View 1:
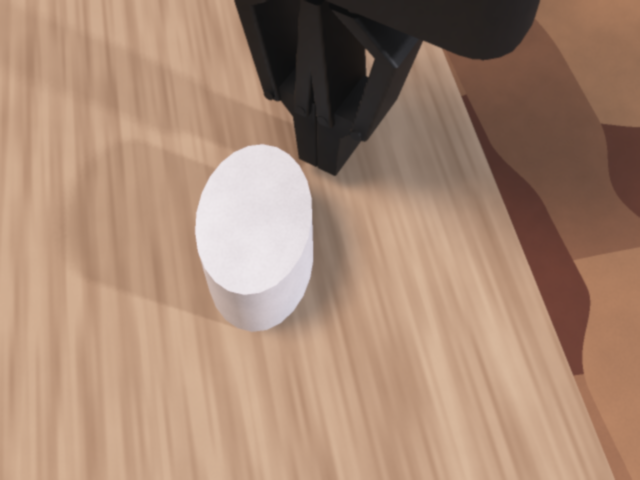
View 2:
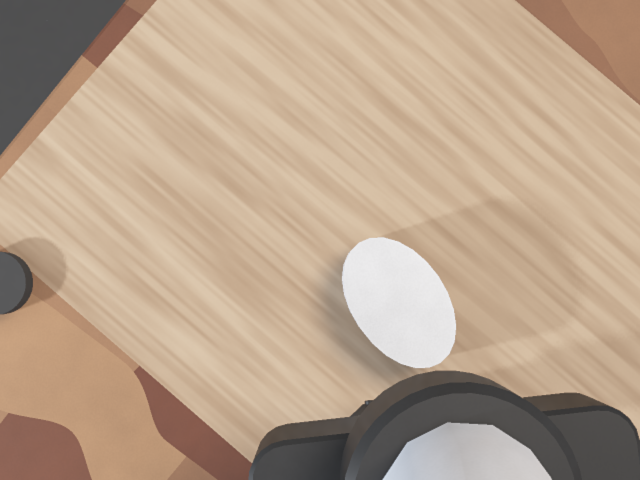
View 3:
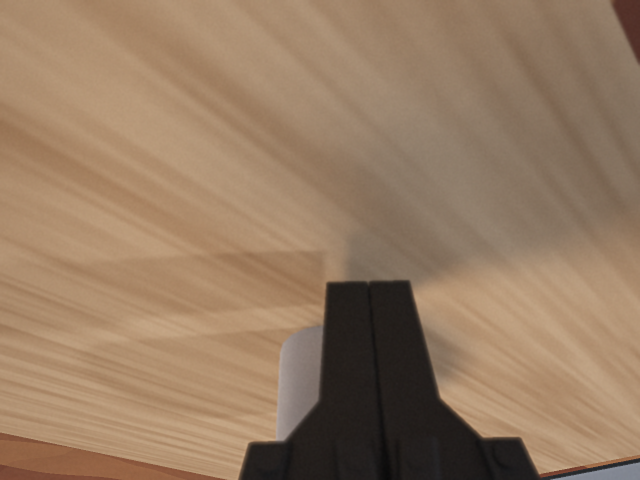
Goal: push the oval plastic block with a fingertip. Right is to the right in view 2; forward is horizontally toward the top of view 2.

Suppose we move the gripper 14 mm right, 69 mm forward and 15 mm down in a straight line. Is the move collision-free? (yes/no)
no
